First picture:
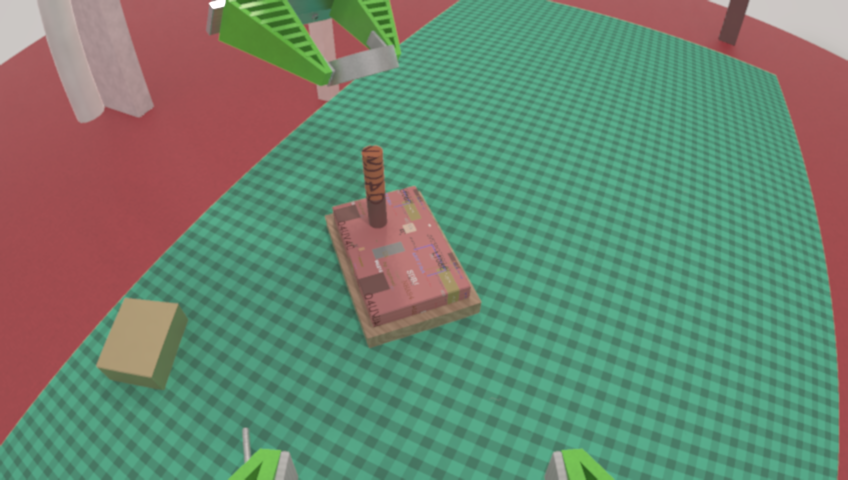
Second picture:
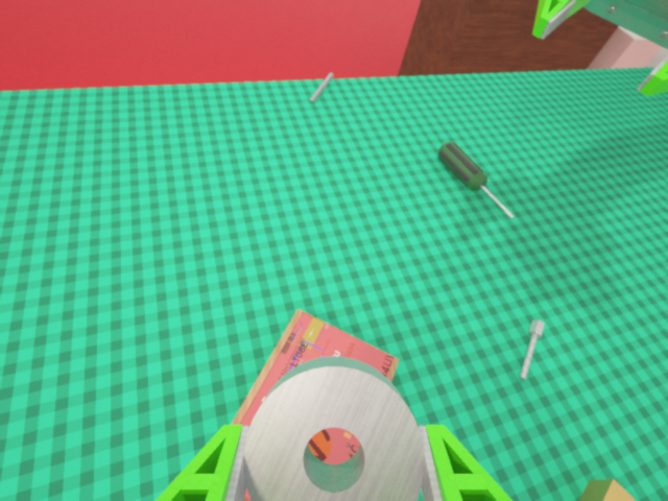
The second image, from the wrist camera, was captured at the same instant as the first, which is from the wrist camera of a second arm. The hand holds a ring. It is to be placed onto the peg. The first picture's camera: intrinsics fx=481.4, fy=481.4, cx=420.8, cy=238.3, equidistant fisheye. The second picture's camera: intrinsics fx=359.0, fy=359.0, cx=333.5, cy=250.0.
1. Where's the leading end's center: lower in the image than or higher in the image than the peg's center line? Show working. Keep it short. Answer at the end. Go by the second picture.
Leading end at (334, 436), peg at (314, 444)
Gap along the axis ≈ 52.5 mm
Pushed straight on, it lands at (313, 453)
Its miss has a component of 9.5 px toward the bottom of the picture
Scale that way ≈ 2.9 px/mm
Offset = 9.5 / 2.9 = 3.3 mm
=> Lower

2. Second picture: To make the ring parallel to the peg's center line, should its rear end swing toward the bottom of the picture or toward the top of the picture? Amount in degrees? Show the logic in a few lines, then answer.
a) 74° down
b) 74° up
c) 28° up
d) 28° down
Leading end at (334, 436)
10 mm back along its center line: (334, 453)
If it were straight, that would be at (340, 430)
The difference has a component of 21.7 px toward the bottom of the picture
At about 4.6 px/mm, that's 21.7 / 4.6 = 4.7 mm
Its rear end leans asin(4.7 / 10) = 28° that way, so its leading end points toward the top of the picture
=> c

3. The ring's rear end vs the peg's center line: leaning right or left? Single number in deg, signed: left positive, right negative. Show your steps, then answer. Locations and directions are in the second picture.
Leading end at (334, 436)
10 mm back along its center line: (334, 453)
If it were straight, that would be at (340, 430)
The difference has a component of 5.4 px left
At about 4.03 px/mm, that's 5.4 / 4.03 = 1.3 mm
Its rear end leans asin(1.3 / 10) = 7° that way, so its leading end points right
=> 7
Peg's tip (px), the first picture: (372, 151)
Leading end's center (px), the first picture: (363, 76)
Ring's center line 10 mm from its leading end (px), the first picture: (358, 60)
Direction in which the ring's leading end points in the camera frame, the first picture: [0.24, 0.90, 0.36]
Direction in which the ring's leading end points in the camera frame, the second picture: [0.00, 0.10, 0.99]
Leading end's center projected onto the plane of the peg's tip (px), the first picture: (369, 149)
